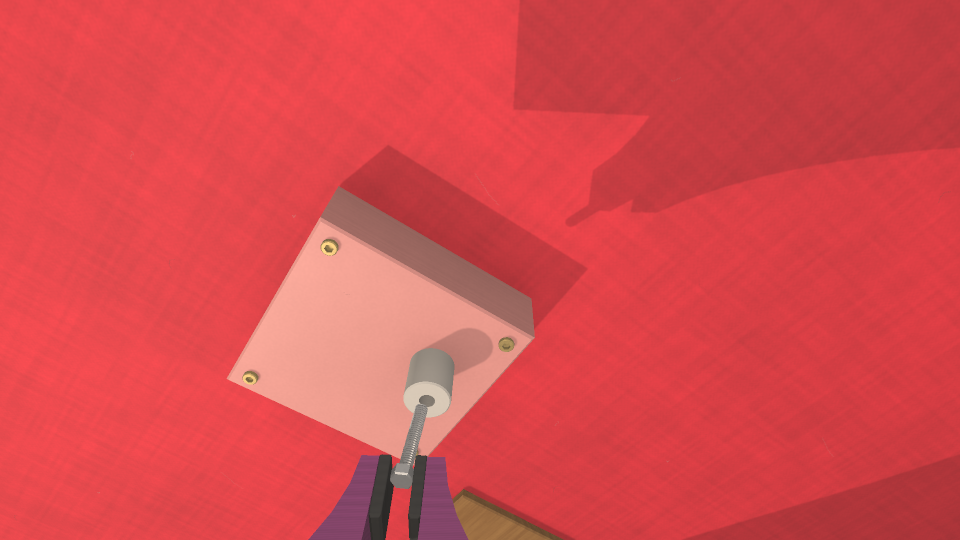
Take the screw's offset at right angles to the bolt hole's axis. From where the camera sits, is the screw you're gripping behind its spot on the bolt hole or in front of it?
In front

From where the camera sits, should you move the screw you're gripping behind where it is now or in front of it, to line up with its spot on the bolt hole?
Behind

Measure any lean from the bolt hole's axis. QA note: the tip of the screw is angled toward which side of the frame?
Right
